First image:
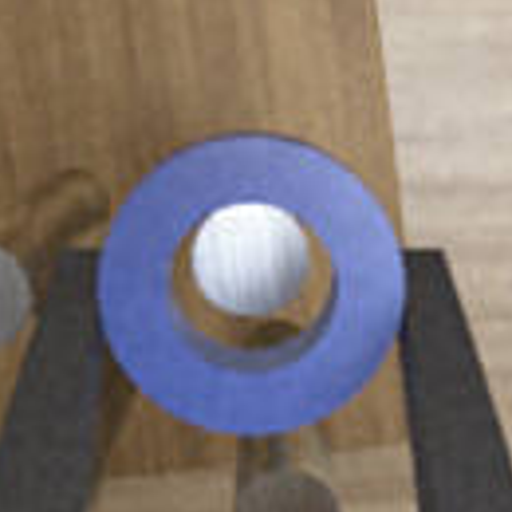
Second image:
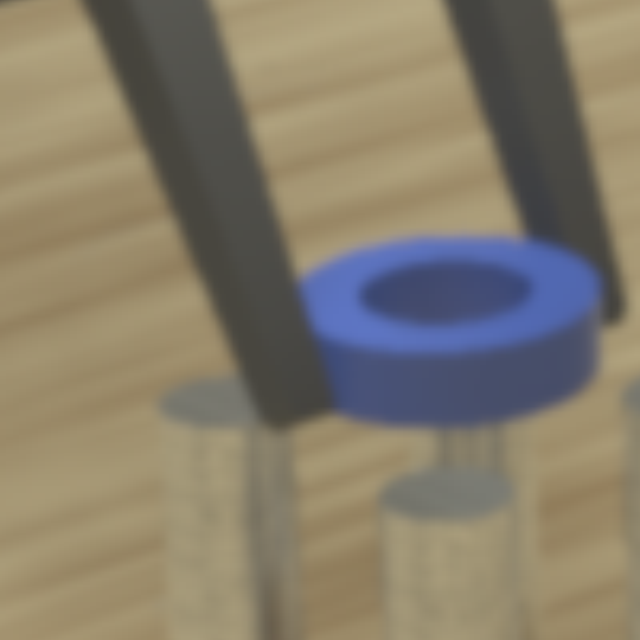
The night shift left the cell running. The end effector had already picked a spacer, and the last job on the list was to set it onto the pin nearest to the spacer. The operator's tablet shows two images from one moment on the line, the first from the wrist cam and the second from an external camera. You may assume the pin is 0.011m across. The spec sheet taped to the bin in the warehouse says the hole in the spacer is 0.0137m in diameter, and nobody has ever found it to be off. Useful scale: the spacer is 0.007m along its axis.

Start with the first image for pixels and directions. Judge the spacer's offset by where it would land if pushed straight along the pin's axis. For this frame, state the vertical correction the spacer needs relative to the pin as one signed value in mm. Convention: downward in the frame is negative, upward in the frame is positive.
-1.2 mm
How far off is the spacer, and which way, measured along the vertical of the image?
1.2 mm toward the top
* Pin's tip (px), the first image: (251, 259)
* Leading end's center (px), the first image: (251, 272)
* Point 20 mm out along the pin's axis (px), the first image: (249, 310)
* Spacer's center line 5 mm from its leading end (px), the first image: (251, 285)
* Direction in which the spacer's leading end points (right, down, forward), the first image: [0.01, -0.26, 0.97]
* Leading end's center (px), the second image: (449, 370)
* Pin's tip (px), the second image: (447, 494)
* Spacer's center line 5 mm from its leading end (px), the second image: (446, 312)
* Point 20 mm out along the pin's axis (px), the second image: (438, 266)
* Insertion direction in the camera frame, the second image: [-0.04, 0.92, 0.38]
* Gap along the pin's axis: 11.4 mm
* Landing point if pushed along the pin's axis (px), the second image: (454, 498)
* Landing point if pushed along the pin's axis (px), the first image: (251, 247)
